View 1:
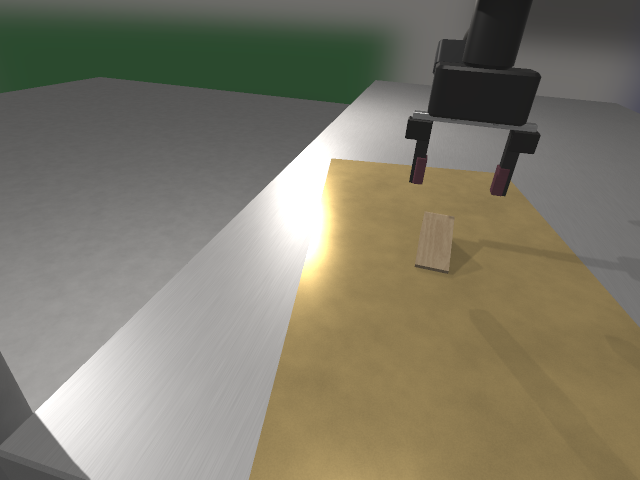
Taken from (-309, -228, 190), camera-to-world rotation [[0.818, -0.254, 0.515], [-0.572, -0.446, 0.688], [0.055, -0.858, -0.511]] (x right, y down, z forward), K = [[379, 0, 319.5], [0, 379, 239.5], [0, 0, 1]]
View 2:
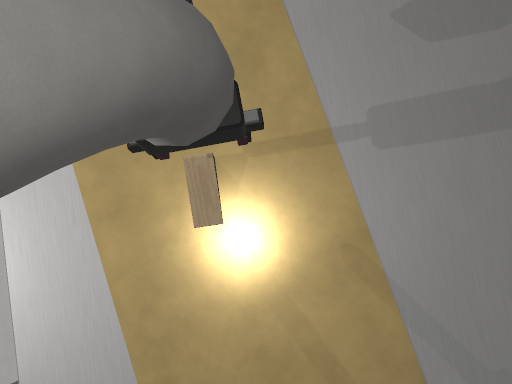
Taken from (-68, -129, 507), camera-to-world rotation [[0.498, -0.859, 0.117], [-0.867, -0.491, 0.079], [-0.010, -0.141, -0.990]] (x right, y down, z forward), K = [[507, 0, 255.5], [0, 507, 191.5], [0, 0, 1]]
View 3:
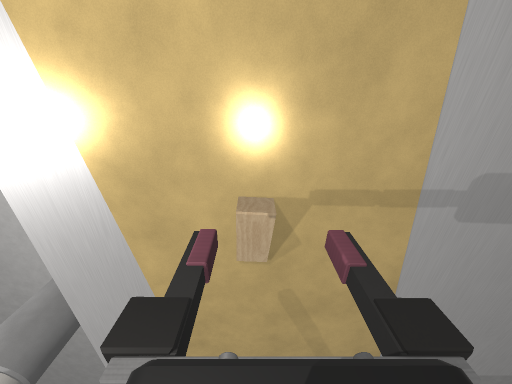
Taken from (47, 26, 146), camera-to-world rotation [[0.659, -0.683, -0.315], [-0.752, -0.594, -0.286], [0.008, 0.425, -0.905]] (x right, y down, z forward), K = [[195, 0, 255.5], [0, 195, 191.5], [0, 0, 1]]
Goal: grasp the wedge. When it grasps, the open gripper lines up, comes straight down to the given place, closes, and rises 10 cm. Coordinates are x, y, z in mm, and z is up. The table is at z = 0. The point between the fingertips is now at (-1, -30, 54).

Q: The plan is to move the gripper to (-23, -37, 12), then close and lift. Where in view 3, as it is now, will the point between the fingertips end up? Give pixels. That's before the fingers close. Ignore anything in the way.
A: (256, 226)

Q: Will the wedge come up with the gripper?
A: Yes

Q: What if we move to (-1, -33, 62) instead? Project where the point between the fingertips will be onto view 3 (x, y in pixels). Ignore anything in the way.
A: (277, 250)

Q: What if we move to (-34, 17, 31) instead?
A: (185, 210)

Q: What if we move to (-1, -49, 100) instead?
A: (317, 338)

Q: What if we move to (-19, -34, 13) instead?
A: (256, 221)

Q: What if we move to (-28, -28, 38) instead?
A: (241, 246)

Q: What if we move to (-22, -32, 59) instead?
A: (252, 266)

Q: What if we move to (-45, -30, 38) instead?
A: (228, 261)

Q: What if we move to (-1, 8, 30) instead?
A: (226, 183)
